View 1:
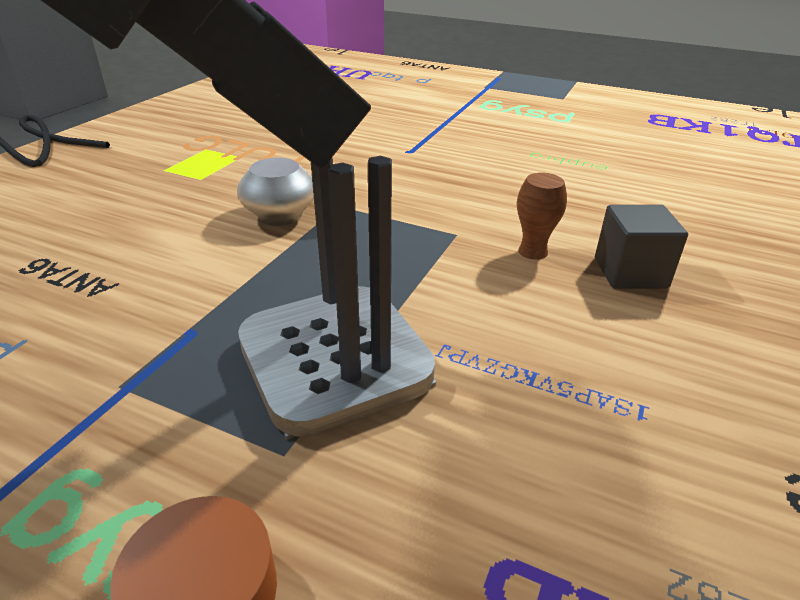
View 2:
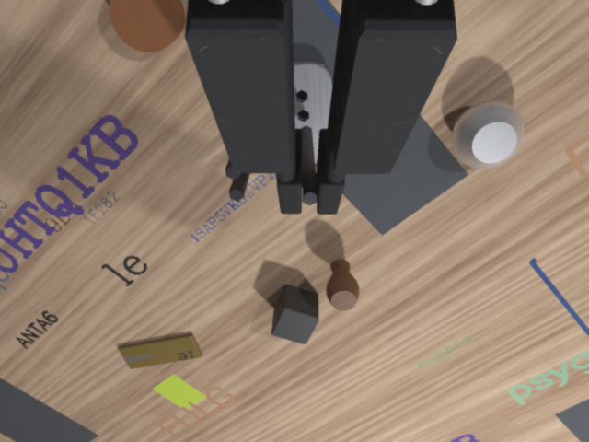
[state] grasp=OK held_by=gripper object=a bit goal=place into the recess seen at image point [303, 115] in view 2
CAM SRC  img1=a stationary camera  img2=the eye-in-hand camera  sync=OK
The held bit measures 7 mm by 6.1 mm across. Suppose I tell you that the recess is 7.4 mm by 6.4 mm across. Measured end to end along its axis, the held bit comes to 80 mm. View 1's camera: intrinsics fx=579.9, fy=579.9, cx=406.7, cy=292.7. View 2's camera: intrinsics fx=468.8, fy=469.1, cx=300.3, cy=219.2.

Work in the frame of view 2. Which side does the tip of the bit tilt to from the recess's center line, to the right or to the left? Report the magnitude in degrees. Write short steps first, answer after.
Tip at (306, 131)
50 mm back along its center line: (308, 168)
If it were straight, that would be at (305, 168)
The difference has a component of 3.1 px to the right
At about 2.2 px/mm, that's 3.1 / 2.2 = 1.4 mm
Its rear end leans asin(1.4 / 50) = 2° that way, so its tip points to the left
Answer: left, 2 degrees
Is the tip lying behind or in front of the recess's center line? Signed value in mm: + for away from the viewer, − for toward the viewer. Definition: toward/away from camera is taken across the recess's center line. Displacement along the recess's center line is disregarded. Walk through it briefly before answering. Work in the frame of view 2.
View 2: tip at (306, 131), recess at (303, 115)
View 1: tip at (332, 299), recess at (319, 324)
Let g be the gap along the axis, d the offset away from view 2's camera, and s the offset to the right in view 2
s ≈ 1.9 mm
In view 2 it looks 8.1 mm out along the axis: 0.3 g + 0.95 d - 0.01 s = 8.1
In view 1 it looks 8.2 mm out along the axis: 0.78 g + 0.12 d + 0.61 s = 8.2
Solving: g = 8.1 mm, d = 6.0 mm
Answer: +6.0
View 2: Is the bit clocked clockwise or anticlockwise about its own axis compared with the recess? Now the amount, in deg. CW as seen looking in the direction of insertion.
clockwise, 5 degrees
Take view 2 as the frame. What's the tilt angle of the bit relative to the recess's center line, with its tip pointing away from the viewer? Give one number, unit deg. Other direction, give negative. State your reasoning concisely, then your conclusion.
If it were straight, the bit would be seen about 19° from end-on
It's seen about 19° from end-on
Its rear end leans 19 - 19 = 0°
Answer: 0
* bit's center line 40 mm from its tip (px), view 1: (324, 196)
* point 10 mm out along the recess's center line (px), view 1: (317, 301)
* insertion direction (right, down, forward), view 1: [-0.02, 0.81, 0.58]
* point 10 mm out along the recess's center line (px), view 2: (303, 121)
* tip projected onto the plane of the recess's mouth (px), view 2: (306, 126)
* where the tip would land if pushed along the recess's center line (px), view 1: (333, 317)
